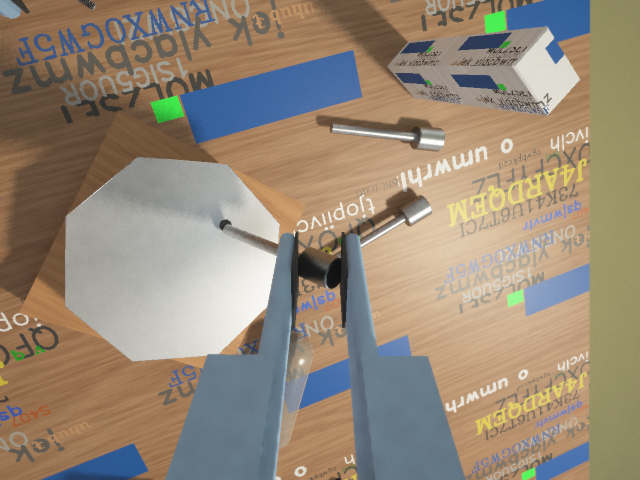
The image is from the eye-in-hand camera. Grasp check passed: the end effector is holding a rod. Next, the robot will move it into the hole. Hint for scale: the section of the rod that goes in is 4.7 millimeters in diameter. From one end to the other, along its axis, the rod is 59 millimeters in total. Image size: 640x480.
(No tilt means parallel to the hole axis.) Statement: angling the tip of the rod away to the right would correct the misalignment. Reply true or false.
true

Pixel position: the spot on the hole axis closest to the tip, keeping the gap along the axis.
[227, 226]

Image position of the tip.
[227, 229]

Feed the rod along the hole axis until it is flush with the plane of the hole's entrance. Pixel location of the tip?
[225, 228]

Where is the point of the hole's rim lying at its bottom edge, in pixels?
[225, 231]

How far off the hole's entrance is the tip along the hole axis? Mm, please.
Hard to tell when looking along the axis: about 0 to 9 mm. A side view would settle it.

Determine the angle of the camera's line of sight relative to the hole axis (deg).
13

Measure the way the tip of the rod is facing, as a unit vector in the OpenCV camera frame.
[-0.78, -0.28, 0.55]

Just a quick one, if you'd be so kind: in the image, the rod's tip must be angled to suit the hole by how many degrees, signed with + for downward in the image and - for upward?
+11°

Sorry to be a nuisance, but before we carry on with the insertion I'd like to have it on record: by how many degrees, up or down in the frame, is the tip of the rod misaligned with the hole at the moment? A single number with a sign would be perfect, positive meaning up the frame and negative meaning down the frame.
+11°

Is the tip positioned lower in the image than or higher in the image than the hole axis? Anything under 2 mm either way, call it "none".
none

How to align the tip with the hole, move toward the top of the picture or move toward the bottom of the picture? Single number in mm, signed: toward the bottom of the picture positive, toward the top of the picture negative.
-1.3

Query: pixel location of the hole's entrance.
[225, 225]
